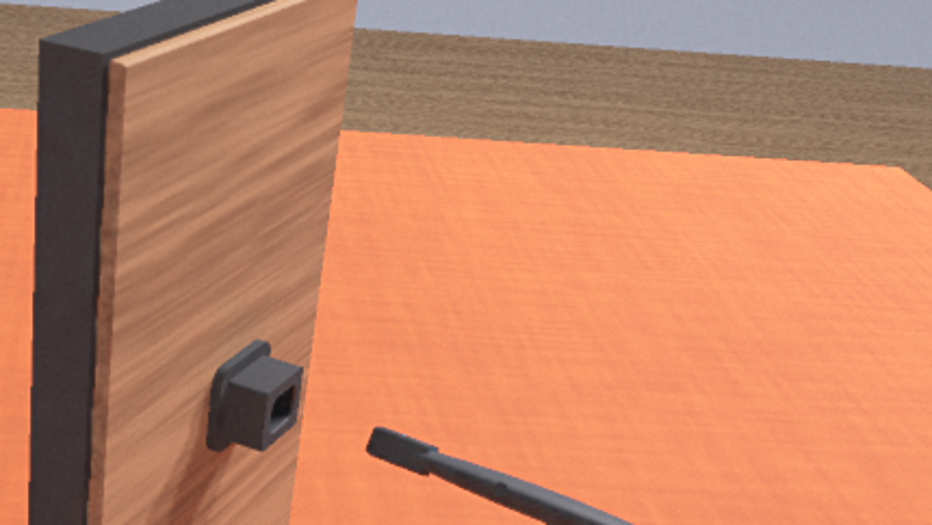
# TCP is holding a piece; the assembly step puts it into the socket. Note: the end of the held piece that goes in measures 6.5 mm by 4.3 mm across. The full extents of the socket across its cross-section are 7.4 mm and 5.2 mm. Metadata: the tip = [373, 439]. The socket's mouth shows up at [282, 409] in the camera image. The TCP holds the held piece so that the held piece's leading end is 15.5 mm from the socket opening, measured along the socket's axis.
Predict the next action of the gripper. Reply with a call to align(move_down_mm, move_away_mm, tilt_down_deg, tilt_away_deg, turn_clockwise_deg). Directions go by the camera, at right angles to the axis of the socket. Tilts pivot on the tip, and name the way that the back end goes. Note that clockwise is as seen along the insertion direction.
align(-0.2, 3.4, -3, -3, -28)
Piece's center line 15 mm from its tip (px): [475, 478]
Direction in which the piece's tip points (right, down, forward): [-0.87, -0.37, 0.33]
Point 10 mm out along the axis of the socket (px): [345, 429]
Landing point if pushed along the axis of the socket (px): [274, 407]
